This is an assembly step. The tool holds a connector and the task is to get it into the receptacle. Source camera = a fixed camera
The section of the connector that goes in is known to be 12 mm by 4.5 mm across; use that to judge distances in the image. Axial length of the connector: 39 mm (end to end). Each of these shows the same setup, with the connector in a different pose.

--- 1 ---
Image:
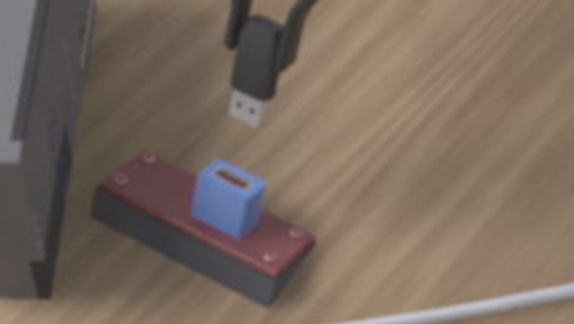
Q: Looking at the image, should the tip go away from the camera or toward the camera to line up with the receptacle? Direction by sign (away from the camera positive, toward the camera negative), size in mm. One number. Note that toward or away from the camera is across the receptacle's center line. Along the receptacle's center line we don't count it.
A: 0

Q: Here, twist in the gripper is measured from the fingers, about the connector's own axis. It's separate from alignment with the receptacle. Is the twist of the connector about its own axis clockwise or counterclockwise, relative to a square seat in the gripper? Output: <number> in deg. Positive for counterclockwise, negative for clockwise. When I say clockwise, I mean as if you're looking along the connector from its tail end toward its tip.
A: 0.0

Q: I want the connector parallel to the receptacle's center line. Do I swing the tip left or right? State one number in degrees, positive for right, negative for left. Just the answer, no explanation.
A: 0.0

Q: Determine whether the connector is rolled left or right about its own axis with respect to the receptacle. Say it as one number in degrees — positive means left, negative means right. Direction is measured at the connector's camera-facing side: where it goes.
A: 0.0

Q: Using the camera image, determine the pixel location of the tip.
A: (246, 119)

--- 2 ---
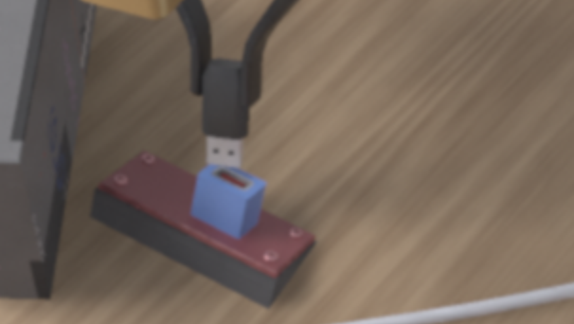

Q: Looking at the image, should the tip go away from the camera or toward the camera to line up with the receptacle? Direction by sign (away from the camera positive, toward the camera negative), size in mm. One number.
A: -3

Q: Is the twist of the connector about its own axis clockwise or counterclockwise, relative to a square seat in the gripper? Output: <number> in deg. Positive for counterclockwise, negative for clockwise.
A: 16.8

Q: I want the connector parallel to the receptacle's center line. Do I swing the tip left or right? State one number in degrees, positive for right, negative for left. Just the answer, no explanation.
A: -9.2

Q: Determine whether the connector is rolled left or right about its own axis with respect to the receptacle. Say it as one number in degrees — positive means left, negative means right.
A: -17.4

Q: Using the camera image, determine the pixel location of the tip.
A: (224, 163)

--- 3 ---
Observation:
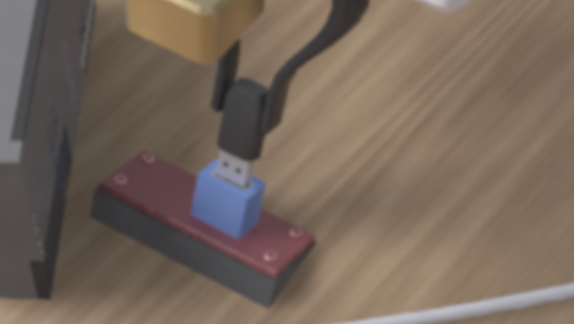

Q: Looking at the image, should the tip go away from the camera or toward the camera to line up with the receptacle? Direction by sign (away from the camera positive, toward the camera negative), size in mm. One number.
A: 0

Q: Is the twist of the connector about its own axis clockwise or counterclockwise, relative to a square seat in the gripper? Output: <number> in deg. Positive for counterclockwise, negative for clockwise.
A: 0.0

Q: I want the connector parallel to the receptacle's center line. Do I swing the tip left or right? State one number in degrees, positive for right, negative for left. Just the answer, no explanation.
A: 0.0

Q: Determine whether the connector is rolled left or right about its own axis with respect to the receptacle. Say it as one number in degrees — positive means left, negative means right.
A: 0.0

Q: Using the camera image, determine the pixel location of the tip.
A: (232, 178)

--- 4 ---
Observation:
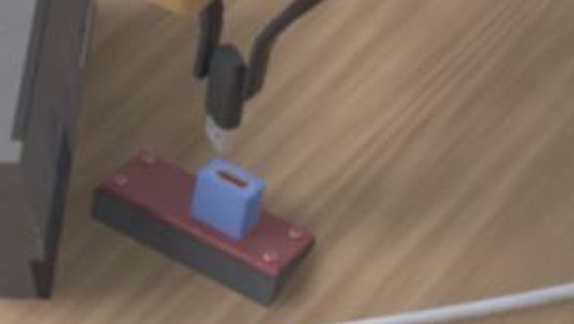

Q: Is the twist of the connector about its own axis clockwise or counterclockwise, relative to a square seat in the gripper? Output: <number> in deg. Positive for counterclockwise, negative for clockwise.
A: -31.8

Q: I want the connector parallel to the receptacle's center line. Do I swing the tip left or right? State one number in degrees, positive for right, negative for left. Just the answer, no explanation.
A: -2.4

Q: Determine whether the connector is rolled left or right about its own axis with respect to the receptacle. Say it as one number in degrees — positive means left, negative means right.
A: 31.6

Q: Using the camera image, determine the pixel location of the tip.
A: (218, 141)

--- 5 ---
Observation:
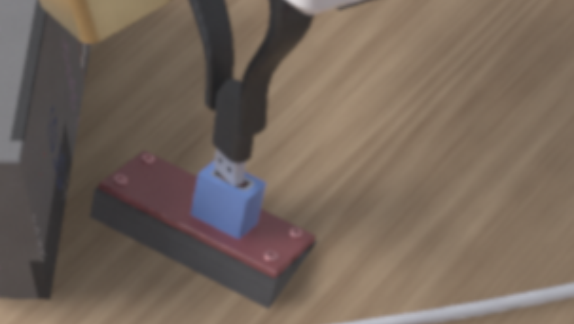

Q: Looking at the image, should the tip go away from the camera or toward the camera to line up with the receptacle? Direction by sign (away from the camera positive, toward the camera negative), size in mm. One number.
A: -1

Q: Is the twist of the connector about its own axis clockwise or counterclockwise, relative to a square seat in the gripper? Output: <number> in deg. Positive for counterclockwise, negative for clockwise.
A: 2.6

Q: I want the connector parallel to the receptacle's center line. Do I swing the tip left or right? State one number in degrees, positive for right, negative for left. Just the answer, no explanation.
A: -3.6

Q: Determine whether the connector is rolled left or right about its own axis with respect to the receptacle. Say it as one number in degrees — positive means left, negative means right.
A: 21.5

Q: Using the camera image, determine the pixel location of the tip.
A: (228, 175)
